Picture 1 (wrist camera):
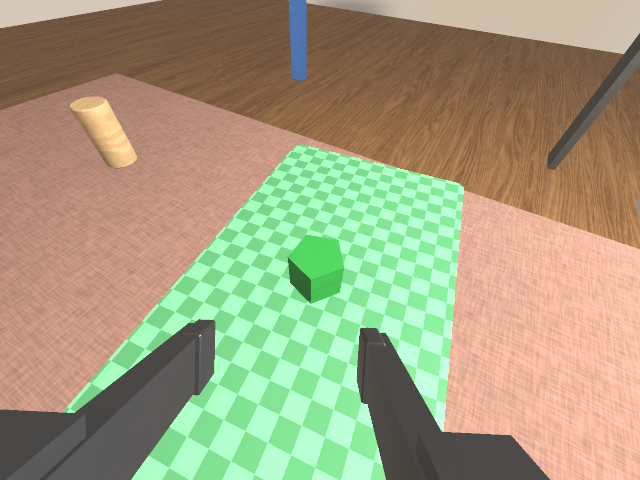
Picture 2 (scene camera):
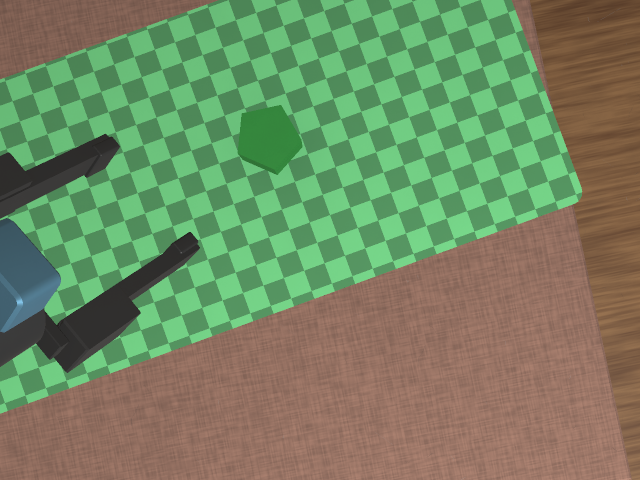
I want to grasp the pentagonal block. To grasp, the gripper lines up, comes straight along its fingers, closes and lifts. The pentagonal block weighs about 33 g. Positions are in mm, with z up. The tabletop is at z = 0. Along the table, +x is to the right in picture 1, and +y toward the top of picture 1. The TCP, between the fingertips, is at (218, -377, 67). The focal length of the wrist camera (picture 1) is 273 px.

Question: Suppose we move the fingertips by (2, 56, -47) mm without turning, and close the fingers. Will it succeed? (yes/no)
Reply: no

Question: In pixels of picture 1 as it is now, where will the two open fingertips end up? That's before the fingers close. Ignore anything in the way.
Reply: (256, 289) and (344, 293)

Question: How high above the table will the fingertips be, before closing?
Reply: 20 mm

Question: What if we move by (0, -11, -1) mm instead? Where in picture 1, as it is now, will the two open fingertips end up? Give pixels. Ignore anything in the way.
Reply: (209, 374) and (359, 382)

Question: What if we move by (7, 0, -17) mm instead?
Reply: (238, 359) and (366, 366)

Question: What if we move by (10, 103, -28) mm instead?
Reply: (271, 222) and (353, 226)

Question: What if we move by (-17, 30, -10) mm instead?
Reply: (201, 297) and (318, 302)

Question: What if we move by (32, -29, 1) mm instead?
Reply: (284, 428) and (453, 436)

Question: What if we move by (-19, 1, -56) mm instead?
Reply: (207, 377) and (312, 382)

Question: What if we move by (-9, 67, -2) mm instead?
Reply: (228, 234) and (331, 239)
